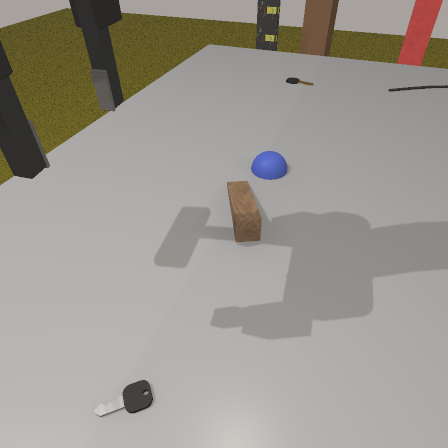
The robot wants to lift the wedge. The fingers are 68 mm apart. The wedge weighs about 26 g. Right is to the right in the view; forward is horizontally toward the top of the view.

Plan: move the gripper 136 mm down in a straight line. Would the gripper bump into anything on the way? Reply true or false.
false
